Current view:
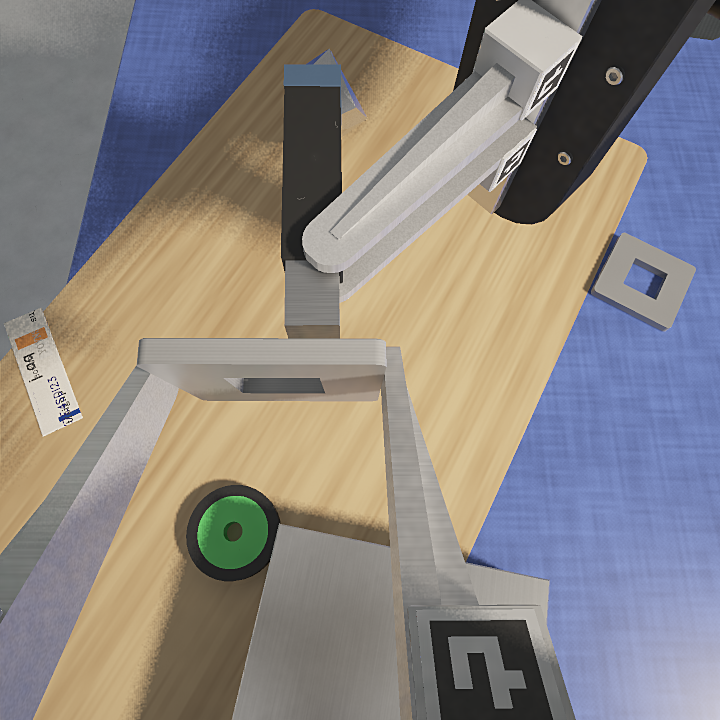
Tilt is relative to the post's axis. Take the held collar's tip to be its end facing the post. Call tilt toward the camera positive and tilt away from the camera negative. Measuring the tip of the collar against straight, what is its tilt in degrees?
+4°
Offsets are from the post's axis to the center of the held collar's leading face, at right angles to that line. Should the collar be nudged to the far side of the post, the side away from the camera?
Yes
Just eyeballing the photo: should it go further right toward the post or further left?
It should go further right.
